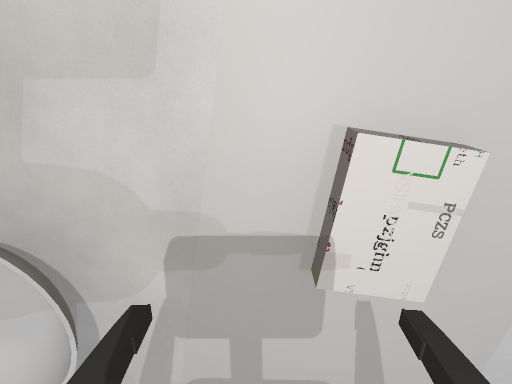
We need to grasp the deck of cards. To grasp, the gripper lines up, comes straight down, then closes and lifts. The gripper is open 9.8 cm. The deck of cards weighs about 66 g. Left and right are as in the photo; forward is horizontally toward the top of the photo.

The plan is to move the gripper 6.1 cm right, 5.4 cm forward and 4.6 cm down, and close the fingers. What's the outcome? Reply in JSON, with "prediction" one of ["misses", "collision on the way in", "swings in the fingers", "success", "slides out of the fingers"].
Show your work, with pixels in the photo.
Open fingertips: (299, 152) and (508, 154)
Their height above the table: 0.8 cm
Way in: clear.
The fingers overlap it by 0.9 cm from their tips.
Width at the pads: 5.9 cm
Once gripped, the pads press on it head-on.
Weight: about 66 g
Center of mass: (387, 219), 3.6 cm horizontally from the middle of where it's gripped
The pads can hold that.
Answer: {"prediction": "success"}

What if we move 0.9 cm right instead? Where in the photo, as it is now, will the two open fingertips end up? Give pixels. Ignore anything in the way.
(174, 311) and (422, 316)

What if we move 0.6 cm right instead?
(166, 311) and (415, 316)

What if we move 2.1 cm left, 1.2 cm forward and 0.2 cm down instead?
(96, 283) and (347, 287)

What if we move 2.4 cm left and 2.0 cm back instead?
(100, 347) and (332, 352)

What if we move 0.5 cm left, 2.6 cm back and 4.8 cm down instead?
(178, 285) and (346, 288)

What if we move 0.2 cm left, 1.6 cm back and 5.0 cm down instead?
(182, 269) and (352, 272)

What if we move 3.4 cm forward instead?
(139, 235) and (417, 239)
